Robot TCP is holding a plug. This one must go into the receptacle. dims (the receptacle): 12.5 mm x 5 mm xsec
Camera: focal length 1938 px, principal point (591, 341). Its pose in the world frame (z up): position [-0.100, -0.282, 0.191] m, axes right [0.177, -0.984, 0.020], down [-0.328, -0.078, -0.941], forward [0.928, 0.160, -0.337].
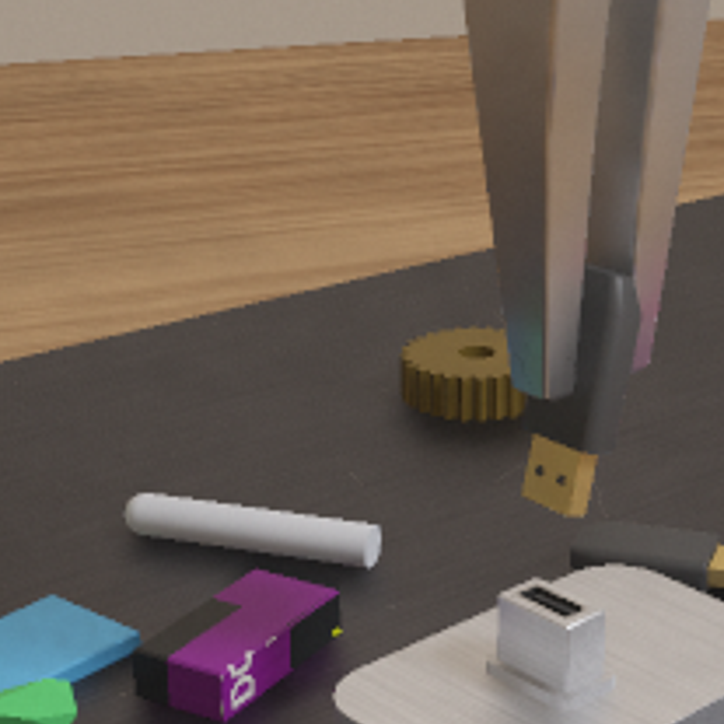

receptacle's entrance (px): (551, 601)
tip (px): (552, 505)
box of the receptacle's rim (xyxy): [516, 585, 586, 617]
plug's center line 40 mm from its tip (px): (598, 284)
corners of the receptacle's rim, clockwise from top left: (516, 594), (536, 585), (586, 608), (566, 617)
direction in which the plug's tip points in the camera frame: [-0.20, 0.97, 0.16]
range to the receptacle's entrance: 35.0 cm
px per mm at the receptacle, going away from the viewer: 2.6
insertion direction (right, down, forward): [-0.02, 0.94, 0.34]
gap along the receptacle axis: 18.7 mm
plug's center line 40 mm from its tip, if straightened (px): (555, 289)
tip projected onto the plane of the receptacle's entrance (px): (551, 601)
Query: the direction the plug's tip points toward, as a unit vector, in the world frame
[-0.21, 0.15, -0.97]
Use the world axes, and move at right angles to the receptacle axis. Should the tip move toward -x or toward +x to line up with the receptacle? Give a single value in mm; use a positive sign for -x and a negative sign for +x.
0.0
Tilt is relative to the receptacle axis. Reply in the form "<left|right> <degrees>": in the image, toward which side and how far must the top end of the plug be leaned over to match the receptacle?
left 11
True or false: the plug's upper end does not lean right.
false
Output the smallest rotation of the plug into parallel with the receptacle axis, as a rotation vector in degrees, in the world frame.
[-8, -12, 0]
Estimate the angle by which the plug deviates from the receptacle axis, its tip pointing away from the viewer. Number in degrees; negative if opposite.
-10
